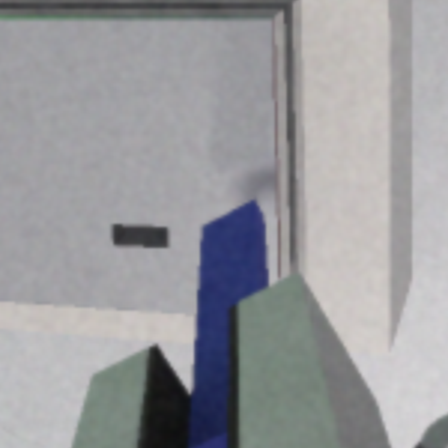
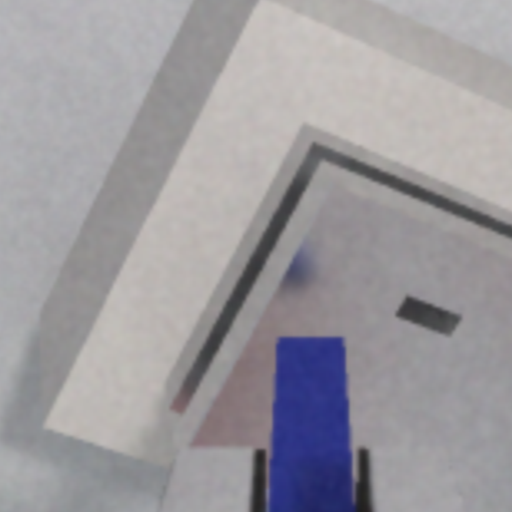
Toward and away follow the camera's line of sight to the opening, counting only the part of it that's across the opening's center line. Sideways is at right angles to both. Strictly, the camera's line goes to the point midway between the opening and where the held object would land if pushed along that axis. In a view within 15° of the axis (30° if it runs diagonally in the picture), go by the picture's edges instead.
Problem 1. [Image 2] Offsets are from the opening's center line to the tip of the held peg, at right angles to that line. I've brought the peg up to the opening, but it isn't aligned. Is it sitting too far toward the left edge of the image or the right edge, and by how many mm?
The left edge, 17 mm
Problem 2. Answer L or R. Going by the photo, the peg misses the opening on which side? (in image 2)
L
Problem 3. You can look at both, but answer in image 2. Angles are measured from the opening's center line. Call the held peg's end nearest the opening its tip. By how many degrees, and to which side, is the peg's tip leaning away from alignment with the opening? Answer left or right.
6 degrees, right
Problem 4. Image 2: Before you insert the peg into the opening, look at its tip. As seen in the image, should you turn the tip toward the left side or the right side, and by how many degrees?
The left side, 6 degrees
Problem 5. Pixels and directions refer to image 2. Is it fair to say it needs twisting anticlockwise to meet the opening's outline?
No
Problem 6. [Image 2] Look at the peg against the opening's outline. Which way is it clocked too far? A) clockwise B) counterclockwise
B
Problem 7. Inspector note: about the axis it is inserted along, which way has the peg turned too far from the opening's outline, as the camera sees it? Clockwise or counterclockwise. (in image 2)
counterclockwise
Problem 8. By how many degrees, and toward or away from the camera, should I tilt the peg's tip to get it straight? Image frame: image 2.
12 degrees, toward the camera.
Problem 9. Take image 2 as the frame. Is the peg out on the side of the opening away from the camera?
No
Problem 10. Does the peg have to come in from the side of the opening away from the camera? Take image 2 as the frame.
No
